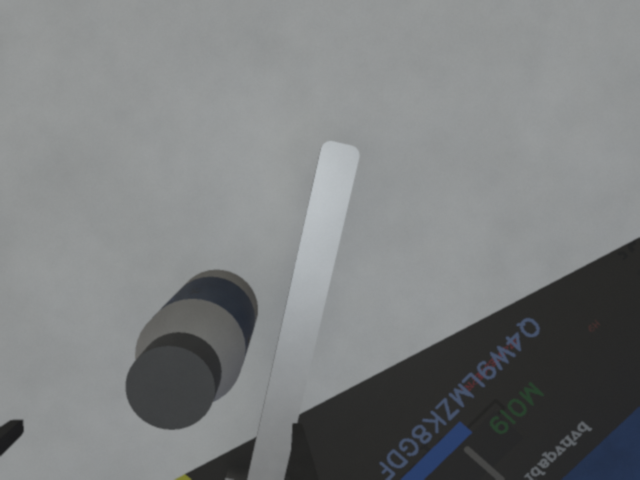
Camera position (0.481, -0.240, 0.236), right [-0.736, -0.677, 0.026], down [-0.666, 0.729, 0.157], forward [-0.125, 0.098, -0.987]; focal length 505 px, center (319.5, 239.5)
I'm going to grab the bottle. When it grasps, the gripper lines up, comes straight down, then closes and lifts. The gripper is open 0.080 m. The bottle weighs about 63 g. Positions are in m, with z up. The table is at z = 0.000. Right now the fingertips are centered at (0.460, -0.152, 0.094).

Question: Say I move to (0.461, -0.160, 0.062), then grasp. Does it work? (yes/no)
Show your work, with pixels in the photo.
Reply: Open fingertips: (86, 361) and (309, 365)
Their height above the table: 0.062 m
Way in: clear.
The fingers overlap it by 0.024 m from their tips.
Width at the pads: 0.036 m
Once gripped, the pads press on it about 25° from head-on.
Weight: about 63 g
Center of mass: (201, 336), 0.002 m horizontally from the middle of where it's gripped
The pads can hold that.
Answer: yes

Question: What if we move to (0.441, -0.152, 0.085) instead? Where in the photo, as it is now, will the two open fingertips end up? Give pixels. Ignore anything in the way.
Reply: (85, 448) and (336, 451)

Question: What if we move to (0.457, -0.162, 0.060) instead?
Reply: (100, 362) and (320, 366)

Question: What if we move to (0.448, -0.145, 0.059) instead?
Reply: (92, 409) and (308, 412)

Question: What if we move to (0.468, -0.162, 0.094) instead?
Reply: (23, 383) and (296, 387)
